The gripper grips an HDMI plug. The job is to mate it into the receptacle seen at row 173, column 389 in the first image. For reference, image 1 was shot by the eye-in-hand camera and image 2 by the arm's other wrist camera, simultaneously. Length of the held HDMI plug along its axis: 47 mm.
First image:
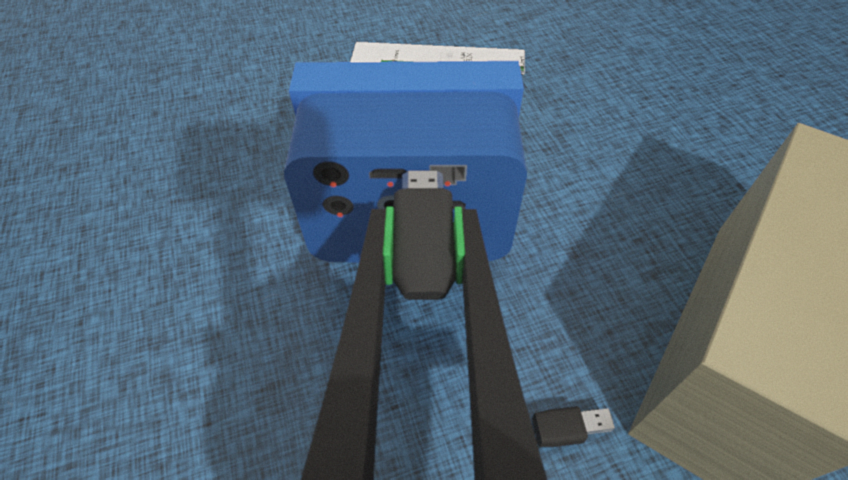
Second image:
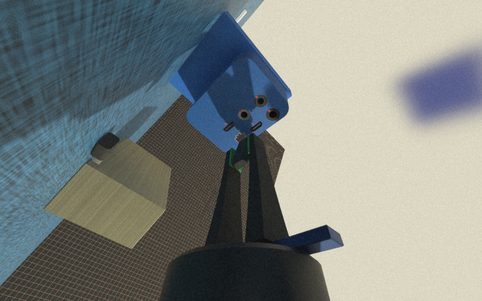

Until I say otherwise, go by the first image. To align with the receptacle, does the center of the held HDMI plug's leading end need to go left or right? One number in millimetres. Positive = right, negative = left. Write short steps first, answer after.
Tip at (422, 174), receptacle at (389, 173)
Gap along the axis ≈ 2.9 mm
Pushed straight in, it lands at (422, 168)
Its miss has a component of 33.1 px right
Scale that way ≈ 2.81 px/mm
Offset = 33.1 / 2.81 = 11.8 mm
Final answer: -11.8
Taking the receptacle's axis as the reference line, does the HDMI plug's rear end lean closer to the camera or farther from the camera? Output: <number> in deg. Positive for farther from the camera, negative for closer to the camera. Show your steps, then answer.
If it were straight, the HDMI plug would be seen about 47° from end-on
It's seen about 52° from end-on
Its rear end leans 52 - 47 = 5° farther from the camera, so its tip points closer to the camera
Final answer: +5
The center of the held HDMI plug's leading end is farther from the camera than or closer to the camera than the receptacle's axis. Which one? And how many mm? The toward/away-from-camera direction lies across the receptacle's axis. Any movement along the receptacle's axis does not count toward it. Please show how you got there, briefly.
The first image: tip at (422, 174), receptacle at (389, 173)
The second image: tip at (249, 136), receptacle at (256, 127)
Let g be the gap along the axis, d the offset away from the first image's camera, and s the offset to the right in the first image
s ≈ 11.8 mm
In the first image it looks -0.4 mm out along the axis: 0.73 g + 0.68 d - 0.03 s = -0.4
In the second image it looks 10.5 mm out along the axis: 0.51 g - 0.62 d + 0.6 s = 10.5
Solving: g = 2.9 mm, d = -3.2 mm
Final answer: 3.2 mm closer
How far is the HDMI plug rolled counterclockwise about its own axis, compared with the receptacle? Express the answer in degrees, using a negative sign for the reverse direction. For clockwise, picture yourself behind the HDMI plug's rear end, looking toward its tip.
-1
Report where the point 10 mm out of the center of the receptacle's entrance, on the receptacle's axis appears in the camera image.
(388, 194)
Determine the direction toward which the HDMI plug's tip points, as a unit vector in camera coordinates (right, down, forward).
[-0.02, -0.86, 0.51]
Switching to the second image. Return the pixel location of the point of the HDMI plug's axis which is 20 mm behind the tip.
(245, 147)
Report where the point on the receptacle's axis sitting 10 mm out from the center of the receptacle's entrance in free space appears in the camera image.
(255, 132)
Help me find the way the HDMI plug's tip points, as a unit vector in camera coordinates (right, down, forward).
[0.18, -0.56, 0.81]
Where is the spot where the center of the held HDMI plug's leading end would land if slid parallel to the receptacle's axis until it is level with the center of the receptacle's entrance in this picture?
(249, 135)
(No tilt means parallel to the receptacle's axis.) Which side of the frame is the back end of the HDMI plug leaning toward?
Left
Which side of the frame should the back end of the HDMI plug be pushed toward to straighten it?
Right
